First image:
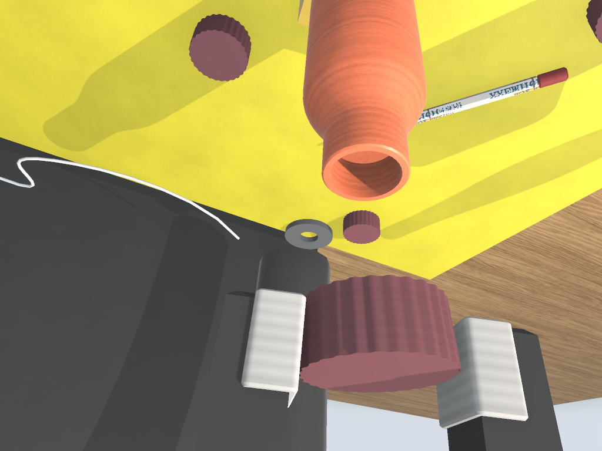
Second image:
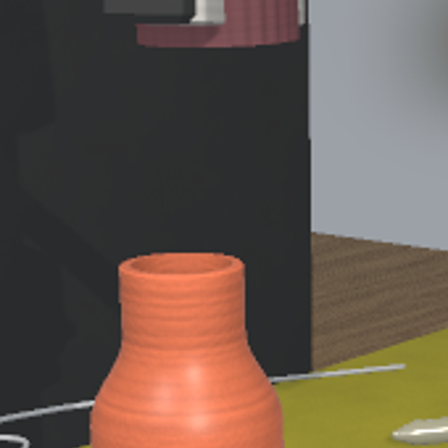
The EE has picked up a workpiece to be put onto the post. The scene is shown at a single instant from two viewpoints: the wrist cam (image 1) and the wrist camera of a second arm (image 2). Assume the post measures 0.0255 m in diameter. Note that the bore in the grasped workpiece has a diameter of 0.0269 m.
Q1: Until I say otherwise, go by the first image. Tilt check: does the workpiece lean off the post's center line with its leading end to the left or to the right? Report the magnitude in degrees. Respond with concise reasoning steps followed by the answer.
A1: Leading end at (371, 307)
10 mm back along its center line: (375, 354)
If it were straight, that would be at (373, 353)
The difference has a component of 2.8 px to the right
At about 5.01 px/mm, that's 2.8 / 5.01 = 0.6 mm
Its tail end leans asin(0.6 / 10) = 3° that way, so its leading end points to the left
Final answer: Left, 3°
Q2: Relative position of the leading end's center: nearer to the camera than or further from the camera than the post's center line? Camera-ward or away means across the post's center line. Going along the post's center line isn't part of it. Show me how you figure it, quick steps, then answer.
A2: The first image: leading end at (371, 307), post at (365, 175)
The second image: leading end at (218, 39), post at (181, 263)
Let g be the gap along the axis, d the offset away from the first image's camera, and s the offset to the right in the first image
s ≈ 0.7 mm
In the first image it looks 28.2 mm out along the axis: 0.77 g + 0.64 d = 28.2
In the second image it looks 8.9 mm across the axis (right is positive): -0.98 d - 0.18 s = 8.9
Solving: g = 44.3 mm, d = -9.2 mm
Final answer: Nearer
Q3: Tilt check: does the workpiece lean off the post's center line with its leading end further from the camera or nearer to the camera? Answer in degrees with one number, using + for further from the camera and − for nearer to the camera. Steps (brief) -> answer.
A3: Leading end at (371, 307)
10 mm back along its center line: (375, 354)
If it were straight, that would be at (373, 353)
The difference has a component of 0.2 px further from the camera
At about 1.52 px/mm, that's 0.2 / 1.52 = 0.1 mm
Its tail end leans asin(0.1 / 10) = 1° that way, so its leading end points nearer to the camera
Final answer: -1
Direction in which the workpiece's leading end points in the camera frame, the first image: [0.01, -0.84, 0.55]
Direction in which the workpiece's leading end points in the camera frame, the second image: [0.02, 0.95, 0.32]
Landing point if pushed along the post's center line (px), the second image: (225, 264)
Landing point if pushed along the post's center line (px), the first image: (367, 154)
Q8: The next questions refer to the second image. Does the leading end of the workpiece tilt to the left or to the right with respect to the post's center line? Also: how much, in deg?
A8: Right, 1°
